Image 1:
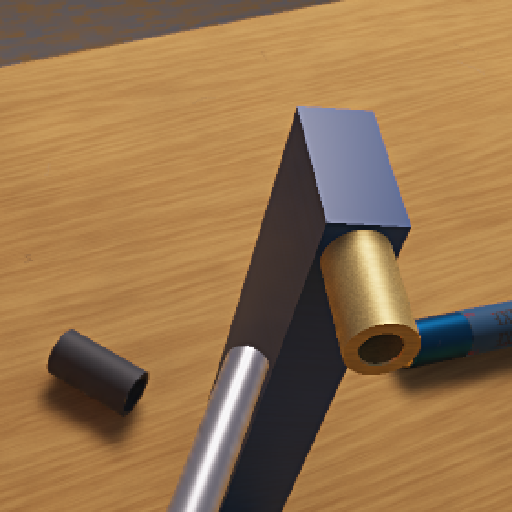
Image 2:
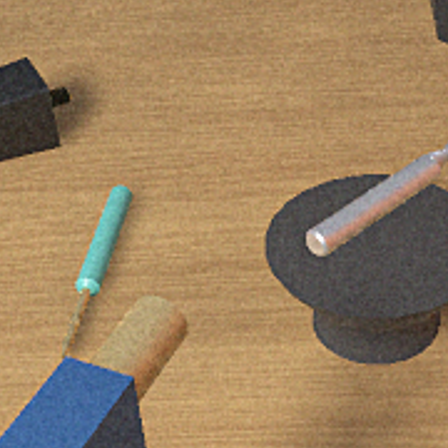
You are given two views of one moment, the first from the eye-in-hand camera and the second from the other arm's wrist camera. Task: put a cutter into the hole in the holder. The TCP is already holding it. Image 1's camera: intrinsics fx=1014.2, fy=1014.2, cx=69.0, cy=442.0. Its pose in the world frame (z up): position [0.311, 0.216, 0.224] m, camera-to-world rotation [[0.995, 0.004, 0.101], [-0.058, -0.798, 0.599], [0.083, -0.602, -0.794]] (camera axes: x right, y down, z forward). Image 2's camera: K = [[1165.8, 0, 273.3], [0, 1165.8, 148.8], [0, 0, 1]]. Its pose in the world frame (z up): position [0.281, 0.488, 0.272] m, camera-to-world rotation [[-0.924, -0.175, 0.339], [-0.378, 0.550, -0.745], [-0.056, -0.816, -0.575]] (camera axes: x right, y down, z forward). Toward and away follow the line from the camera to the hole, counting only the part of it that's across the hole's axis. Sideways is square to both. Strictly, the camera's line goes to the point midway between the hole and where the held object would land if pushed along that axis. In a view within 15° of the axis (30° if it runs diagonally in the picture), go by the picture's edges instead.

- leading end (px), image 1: [248, 359]
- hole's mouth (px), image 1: [381, 350]
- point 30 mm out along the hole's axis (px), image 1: [420, 494]
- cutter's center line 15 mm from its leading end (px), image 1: [221, 433]
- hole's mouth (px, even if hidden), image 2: [161, 318]
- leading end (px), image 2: [314, 245]
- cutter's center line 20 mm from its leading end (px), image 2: [378, 201]
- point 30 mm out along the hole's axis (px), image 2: [223, 235]
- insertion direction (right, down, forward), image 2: [-0.41, 0.54, -0.73]
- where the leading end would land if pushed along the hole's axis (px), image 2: [280, 298]
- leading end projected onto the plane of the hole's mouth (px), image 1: [234, 275]
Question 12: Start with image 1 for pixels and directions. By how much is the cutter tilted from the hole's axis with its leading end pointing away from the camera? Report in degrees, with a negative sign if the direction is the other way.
9
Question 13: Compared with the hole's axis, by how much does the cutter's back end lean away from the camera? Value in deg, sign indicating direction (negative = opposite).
-9
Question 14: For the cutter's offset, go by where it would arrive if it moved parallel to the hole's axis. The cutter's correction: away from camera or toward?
Away from the camera.
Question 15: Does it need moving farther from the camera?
Yes.
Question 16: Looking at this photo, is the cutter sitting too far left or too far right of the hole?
It's sitting too far left.
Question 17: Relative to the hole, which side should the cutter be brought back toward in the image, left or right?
Right
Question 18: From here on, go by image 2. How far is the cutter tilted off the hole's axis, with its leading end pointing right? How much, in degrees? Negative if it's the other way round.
-19
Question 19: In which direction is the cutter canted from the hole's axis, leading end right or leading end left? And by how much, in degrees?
19° left
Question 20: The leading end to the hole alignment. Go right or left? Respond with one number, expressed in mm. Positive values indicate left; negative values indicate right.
17.7
